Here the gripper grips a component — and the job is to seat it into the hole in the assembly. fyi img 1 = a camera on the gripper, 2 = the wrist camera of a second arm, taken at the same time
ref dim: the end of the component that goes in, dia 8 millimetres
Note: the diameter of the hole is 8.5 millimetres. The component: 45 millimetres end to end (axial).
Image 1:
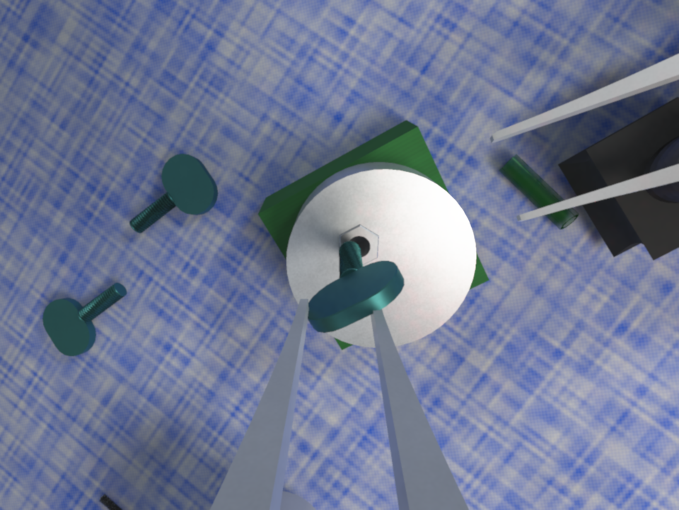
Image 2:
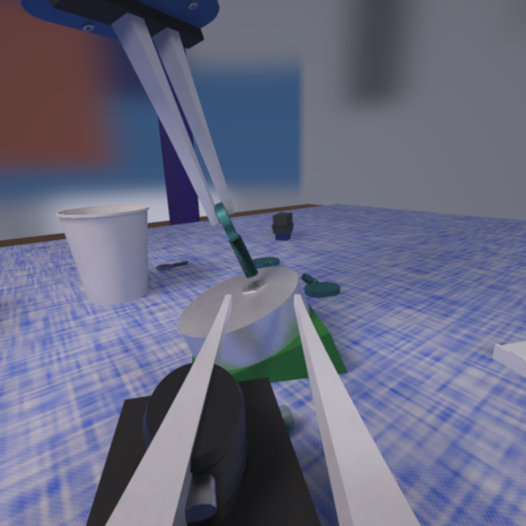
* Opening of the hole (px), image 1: [358, 246]
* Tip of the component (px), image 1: [349, 250]
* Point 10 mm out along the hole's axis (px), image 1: [360, 255]
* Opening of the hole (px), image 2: [253, 285]
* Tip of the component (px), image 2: [252, 275]
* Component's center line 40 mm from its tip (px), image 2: [222, 212]
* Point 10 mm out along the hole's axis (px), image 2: [247, 270]
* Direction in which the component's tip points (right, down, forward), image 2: [0.40, 0.86, 0.31]
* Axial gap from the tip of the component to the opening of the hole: 5 mm
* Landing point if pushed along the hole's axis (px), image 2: [255, 282]
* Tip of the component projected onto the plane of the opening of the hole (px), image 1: [349, 246]

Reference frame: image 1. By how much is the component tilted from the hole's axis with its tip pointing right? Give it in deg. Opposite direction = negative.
0

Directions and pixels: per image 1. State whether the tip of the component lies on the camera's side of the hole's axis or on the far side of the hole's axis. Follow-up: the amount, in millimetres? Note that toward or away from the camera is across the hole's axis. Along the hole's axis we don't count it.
0 mm

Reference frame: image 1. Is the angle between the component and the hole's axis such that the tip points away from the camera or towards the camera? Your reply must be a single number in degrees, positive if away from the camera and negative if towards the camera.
-3

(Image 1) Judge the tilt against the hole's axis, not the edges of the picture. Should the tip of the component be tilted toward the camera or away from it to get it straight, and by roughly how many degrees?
Away from the camera, 3°

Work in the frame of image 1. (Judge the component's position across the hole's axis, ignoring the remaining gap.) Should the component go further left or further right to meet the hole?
right

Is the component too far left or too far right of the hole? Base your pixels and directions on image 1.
left
